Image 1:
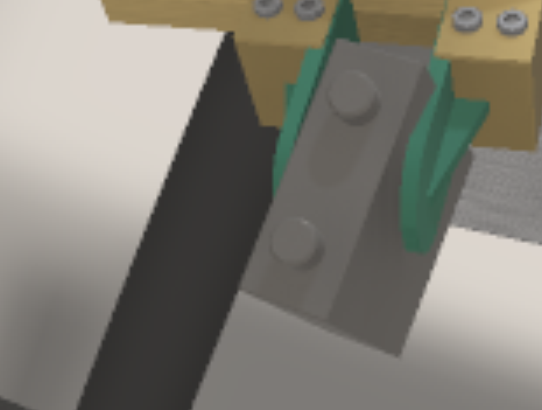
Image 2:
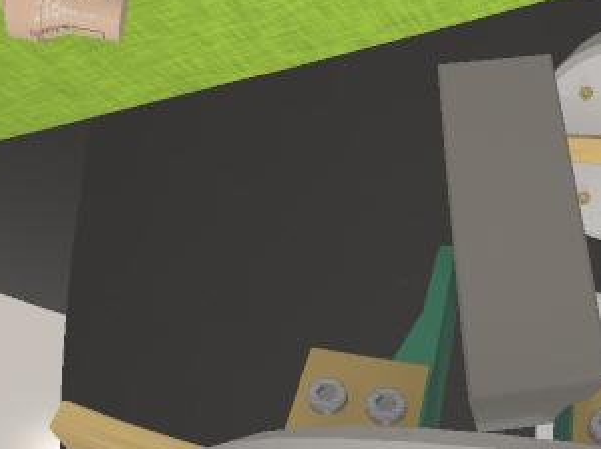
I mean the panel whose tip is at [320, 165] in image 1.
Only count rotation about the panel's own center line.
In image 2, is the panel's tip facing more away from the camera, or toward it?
away
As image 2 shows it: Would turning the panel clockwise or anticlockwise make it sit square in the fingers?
clockwise
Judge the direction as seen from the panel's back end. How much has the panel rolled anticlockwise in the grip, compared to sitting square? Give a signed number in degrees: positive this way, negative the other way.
12
